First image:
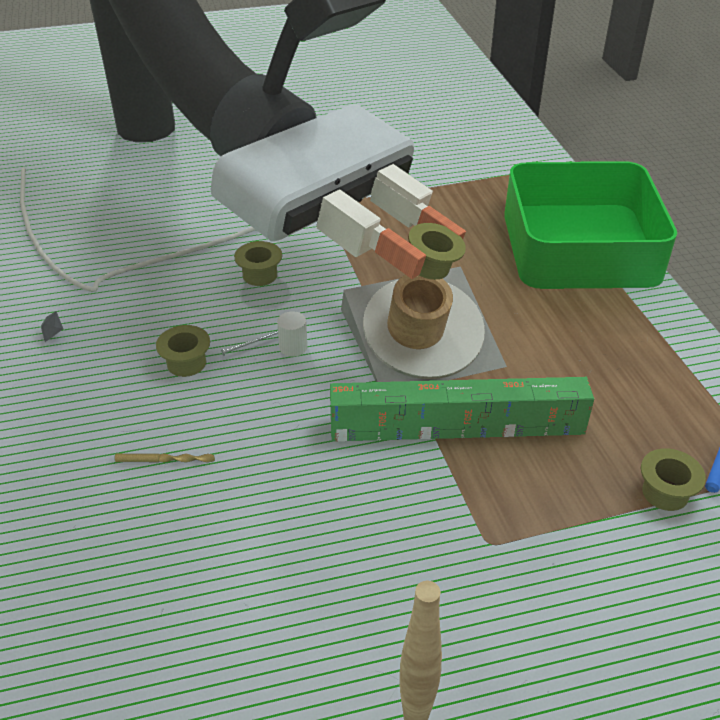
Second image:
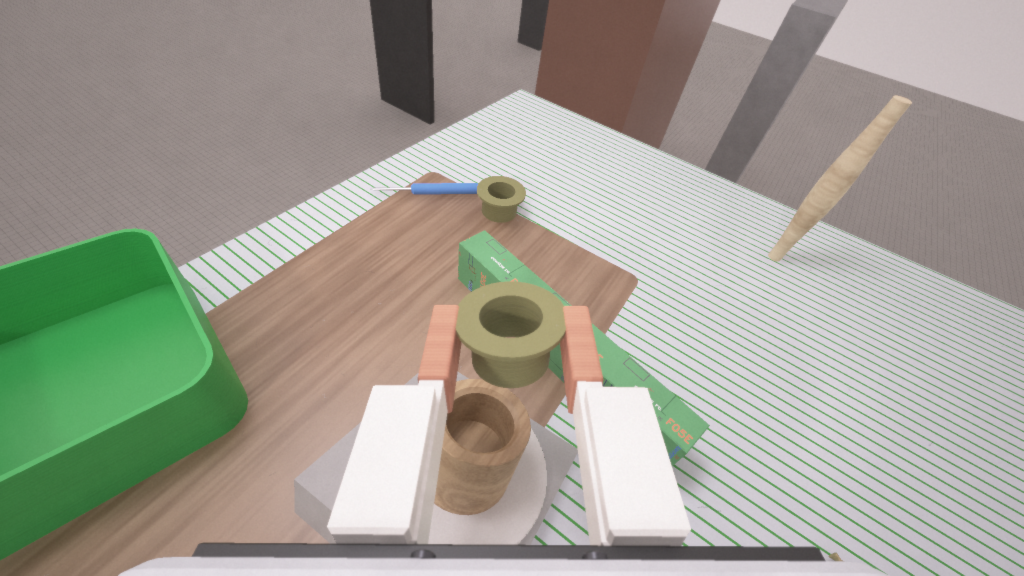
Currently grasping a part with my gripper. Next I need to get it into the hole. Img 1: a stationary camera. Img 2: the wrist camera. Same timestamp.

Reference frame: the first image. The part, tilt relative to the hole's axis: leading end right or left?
left
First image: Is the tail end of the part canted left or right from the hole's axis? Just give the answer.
right
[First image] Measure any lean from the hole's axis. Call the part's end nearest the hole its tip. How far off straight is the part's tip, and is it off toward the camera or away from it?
13°, toward the camera
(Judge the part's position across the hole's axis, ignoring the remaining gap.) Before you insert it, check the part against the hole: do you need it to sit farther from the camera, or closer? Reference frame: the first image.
Farther
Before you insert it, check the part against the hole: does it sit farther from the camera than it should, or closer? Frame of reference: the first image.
Closer
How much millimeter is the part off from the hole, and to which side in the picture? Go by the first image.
0.9 mm to the left
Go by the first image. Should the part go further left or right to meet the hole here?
right
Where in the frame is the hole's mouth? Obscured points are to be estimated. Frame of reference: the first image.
(423, 294)
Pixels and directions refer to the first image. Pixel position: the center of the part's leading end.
(428, 265)
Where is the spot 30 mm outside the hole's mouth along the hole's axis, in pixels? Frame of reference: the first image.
(429, 269)
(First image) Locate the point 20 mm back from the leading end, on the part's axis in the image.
(436, 243)
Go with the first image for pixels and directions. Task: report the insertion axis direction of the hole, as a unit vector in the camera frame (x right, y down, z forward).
[-0.08, 0.54, 0.84]
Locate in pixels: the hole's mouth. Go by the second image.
(481, 418)
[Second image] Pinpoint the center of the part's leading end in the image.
(510, 357)
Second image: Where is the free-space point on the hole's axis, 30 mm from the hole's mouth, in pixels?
(497, 371)
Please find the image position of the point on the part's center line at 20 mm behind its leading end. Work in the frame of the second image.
(510, 318)
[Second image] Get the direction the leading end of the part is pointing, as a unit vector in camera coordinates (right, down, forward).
[-0.01, 0.79, 0.61]
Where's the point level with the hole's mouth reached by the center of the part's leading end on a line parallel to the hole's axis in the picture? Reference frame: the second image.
(489, 417)
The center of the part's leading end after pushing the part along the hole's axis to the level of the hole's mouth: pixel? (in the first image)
(421, 297)
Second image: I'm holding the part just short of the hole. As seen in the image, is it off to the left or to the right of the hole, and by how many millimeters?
To the right, 3.0 mm
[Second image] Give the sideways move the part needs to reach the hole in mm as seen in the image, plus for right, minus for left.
-3.0 mm
